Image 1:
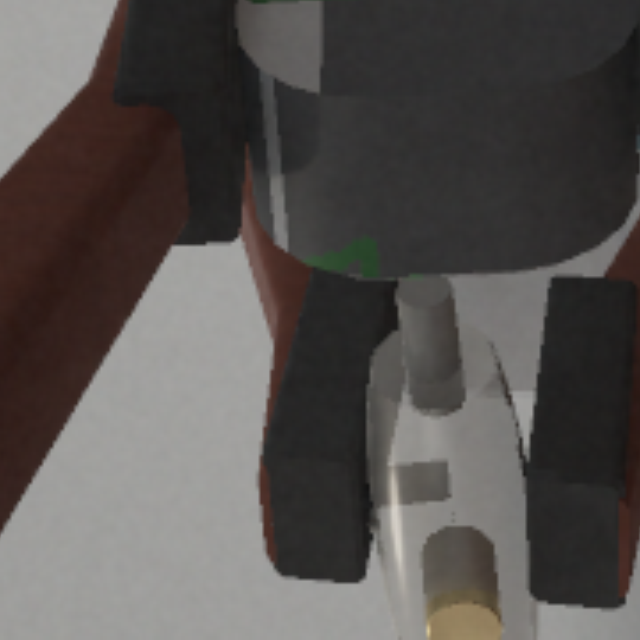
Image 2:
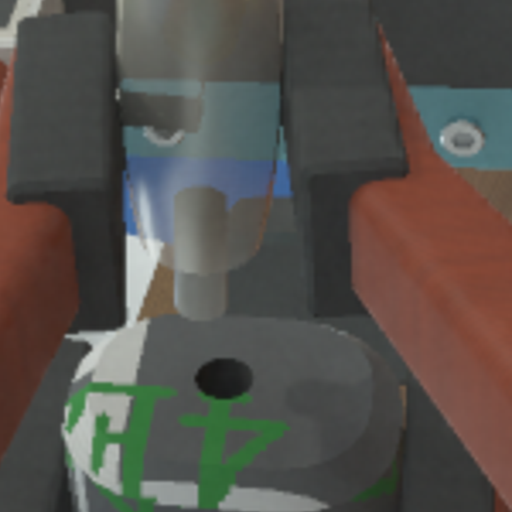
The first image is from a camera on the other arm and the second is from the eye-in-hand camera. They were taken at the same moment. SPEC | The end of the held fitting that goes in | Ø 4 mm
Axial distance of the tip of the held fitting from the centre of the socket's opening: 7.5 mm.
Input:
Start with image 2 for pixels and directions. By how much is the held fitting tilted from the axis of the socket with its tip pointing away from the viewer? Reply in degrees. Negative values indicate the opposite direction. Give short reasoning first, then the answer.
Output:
If it were straight, the held fitting would be seen about 49° from end-on
It's seen about 50° from end-on
Its back end leans 50 - 49 = 1° away from the viewer, so its tip points toward the viewer
=> -1
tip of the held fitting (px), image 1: (424, 288)
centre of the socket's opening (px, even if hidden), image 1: (438, 203)
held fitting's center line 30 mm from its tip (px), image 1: (465, 613)
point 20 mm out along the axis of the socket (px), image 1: (450, 427)
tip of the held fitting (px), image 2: (200, 304)
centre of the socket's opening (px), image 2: (224, 378)
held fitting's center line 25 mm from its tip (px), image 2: (199, 20)
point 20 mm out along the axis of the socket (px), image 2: (208, 170)
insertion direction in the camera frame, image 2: [0.10, 0.88, 0.46]
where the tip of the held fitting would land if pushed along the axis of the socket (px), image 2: (207, 379)
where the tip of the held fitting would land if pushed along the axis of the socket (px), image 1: (419, 202)
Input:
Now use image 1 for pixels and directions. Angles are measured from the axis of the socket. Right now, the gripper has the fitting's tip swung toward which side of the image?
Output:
Left
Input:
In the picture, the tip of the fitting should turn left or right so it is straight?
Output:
right
